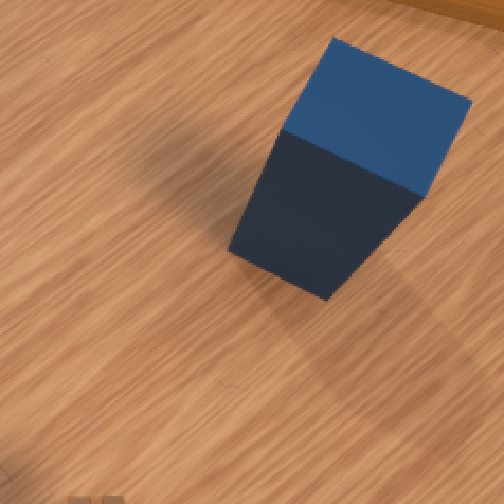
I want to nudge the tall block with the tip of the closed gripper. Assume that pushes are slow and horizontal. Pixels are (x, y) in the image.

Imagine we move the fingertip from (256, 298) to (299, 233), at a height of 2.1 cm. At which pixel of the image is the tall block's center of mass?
(329, 188)

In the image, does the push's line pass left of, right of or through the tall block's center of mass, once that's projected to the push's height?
Through it

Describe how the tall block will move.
It slides along with almost no turn.
